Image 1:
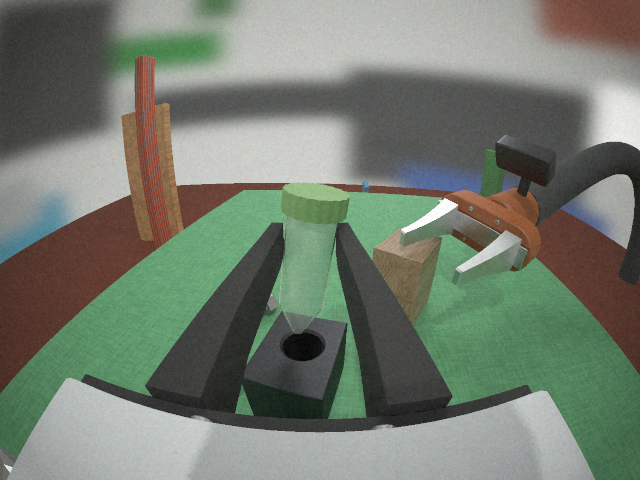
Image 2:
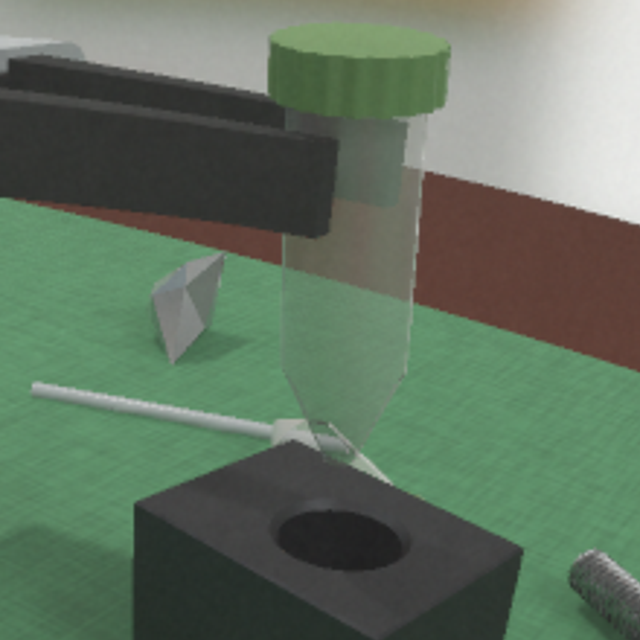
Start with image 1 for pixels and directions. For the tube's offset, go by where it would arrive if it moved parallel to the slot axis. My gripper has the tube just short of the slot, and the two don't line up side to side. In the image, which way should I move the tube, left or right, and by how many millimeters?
Right, 2.9 mm

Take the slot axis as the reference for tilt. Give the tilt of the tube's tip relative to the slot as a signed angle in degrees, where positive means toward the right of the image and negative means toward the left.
-8°

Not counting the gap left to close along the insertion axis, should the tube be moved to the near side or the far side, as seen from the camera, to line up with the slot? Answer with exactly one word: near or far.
far
